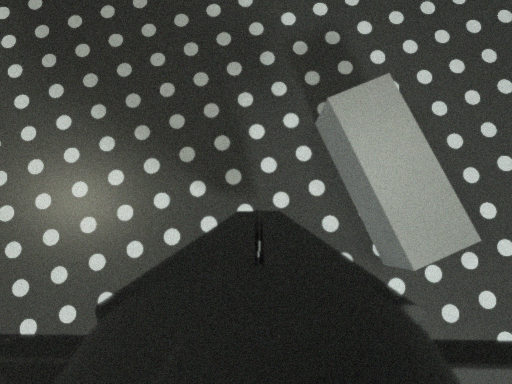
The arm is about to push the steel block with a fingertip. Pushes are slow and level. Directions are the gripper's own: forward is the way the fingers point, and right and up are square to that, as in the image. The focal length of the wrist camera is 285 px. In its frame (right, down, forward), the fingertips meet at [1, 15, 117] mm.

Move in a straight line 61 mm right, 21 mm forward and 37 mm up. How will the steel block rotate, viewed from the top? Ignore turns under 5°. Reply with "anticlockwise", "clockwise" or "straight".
clockwise

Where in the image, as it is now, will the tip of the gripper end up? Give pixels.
[400, 130]

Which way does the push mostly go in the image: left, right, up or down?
right

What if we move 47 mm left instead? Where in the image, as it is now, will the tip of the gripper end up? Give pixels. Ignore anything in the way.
[145, 226]

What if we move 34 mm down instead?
[258, 293]
